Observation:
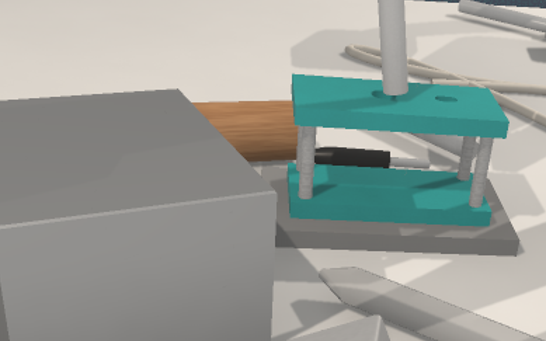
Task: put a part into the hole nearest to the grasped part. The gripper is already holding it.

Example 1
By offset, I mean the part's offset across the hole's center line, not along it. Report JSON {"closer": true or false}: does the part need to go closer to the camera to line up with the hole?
{"closer": false}
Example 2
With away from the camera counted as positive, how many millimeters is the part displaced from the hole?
-3 mm
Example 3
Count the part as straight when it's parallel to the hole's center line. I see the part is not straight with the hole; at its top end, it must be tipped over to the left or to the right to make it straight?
It must be tipped to the right.
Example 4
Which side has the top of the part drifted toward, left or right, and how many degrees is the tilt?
Left, 9°
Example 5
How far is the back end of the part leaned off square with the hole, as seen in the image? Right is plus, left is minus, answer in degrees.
-9°
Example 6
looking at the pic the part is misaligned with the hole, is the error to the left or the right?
to the right
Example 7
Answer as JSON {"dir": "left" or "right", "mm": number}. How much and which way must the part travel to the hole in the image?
{"dir": "left", "mm": 4}
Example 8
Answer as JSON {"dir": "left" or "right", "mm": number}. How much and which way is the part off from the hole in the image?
{"dir": "right", "mm": 4}
